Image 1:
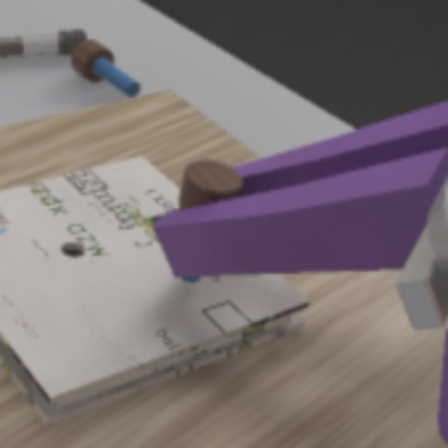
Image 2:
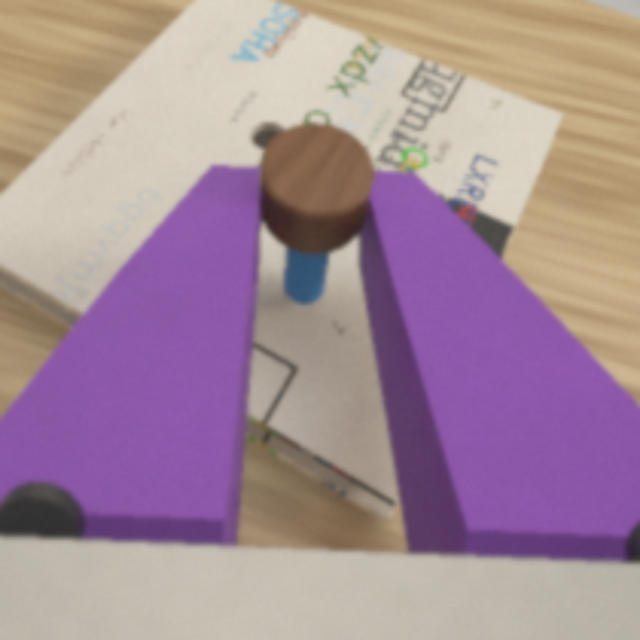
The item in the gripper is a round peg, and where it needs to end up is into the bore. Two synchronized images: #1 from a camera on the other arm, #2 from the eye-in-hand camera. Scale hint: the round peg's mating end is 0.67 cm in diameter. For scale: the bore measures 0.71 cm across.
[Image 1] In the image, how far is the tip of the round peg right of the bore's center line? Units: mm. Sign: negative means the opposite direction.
32.1
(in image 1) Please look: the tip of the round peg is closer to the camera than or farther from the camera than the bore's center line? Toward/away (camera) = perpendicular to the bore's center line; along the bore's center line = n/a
closer
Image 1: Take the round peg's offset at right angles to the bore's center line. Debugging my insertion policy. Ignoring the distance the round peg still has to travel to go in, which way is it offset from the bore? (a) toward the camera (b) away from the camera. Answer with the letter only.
a
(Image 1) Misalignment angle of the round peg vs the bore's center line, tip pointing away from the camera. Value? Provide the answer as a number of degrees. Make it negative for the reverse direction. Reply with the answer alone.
1
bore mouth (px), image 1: (73, 249)
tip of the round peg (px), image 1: (189, 274)
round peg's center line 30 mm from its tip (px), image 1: (212, 182)
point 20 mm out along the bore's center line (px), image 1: (79, 189)
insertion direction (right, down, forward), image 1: [-0.09, 0.86, 0.51]
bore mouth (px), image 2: (269, 135)
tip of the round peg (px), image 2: (303, 284)
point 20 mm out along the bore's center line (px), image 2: (271, 60)
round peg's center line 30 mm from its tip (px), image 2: (316, 175)
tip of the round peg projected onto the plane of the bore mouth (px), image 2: (303, 292)
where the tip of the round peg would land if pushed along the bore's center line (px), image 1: (187, 281)
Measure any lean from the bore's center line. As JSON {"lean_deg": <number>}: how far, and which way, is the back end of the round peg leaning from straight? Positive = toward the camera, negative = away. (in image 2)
{"lean_deg": 3}
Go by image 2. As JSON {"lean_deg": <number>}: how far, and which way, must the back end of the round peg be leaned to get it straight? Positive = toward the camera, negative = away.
{"lean_deg": -3}
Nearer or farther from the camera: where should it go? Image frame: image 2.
farther
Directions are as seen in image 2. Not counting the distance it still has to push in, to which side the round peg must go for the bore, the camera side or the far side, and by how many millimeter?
To the far side, 32.0 mm.
